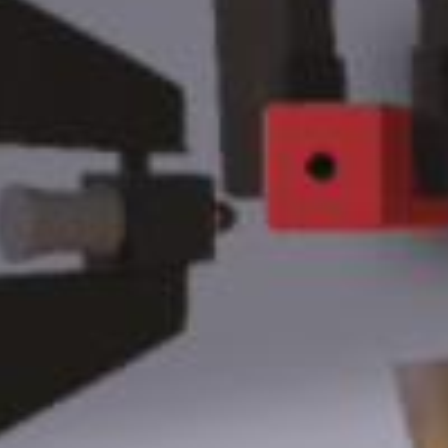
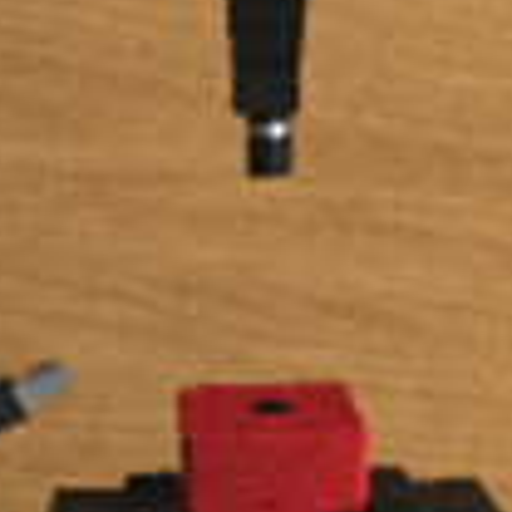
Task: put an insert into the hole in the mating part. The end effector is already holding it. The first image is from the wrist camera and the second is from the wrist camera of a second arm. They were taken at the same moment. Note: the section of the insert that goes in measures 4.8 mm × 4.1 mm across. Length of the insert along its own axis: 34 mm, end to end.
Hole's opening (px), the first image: [322, 166]
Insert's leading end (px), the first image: [222, 217]
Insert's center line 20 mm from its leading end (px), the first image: [113, 220]
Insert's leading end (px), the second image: [266, 175]
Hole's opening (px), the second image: [268, 407]
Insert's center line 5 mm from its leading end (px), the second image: [265, 124]
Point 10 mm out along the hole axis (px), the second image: [269, 313]
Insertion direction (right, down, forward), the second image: [0.02, 0.90, 0.43]
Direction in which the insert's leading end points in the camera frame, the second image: [0.06, 0.90, 0.42]
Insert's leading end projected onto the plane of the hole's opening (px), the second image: [264, 387]
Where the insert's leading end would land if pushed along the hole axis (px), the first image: [321, 215]

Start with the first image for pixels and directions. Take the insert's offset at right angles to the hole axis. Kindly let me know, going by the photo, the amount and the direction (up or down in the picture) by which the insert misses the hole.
Down, 7 mm

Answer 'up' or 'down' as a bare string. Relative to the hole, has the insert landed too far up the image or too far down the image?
down

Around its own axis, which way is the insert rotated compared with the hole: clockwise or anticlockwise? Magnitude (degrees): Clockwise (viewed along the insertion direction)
Unclear from this view: probably between 11 degrees clockwise and 20 degrees anticlockwise. A closer look or another angle would help.
